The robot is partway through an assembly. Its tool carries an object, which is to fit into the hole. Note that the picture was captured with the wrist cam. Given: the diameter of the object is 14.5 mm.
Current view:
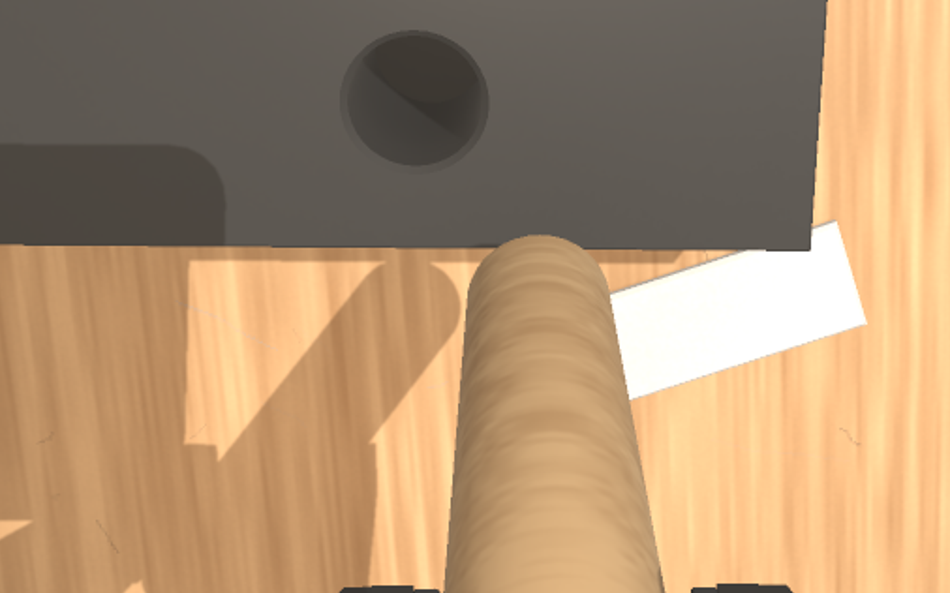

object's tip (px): (538, 302)
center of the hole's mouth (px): (414, 103)
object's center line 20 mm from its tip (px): (543, 400)
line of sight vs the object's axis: 24 deg
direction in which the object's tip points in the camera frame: [-0.05, -0.22, 0.97]
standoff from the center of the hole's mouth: 15.0 mm
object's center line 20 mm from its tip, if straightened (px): (542, 396)
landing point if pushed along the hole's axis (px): (536, 248)

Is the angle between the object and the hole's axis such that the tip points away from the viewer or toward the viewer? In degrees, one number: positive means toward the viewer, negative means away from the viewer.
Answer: 1

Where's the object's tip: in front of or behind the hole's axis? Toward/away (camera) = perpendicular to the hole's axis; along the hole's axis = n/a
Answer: behind
